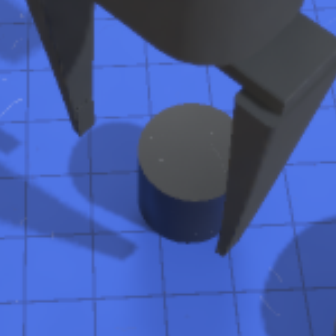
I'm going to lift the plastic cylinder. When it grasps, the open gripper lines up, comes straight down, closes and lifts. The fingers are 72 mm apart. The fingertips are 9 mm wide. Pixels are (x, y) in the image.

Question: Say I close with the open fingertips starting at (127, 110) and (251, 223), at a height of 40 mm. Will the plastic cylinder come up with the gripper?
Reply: Yes
